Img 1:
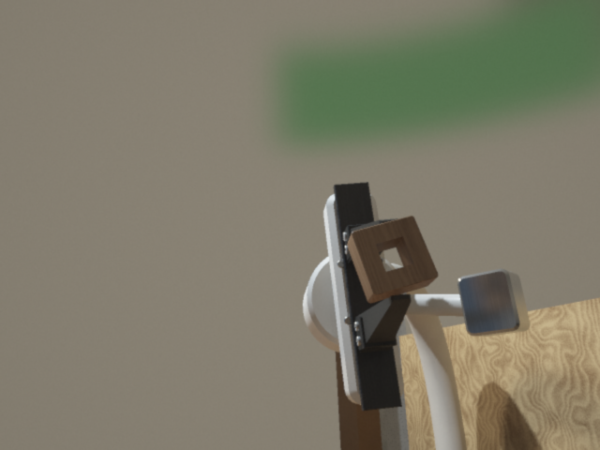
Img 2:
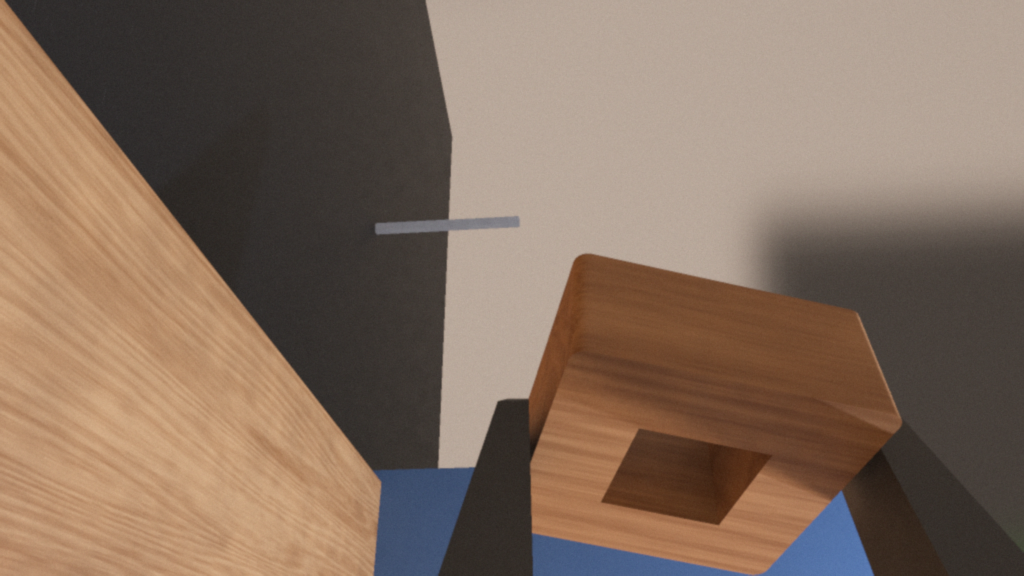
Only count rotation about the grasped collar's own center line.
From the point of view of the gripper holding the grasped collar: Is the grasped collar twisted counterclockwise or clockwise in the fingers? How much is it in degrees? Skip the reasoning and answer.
Clockwise, 11°
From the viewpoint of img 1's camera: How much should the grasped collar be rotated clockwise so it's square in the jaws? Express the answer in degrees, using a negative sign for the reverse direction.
11
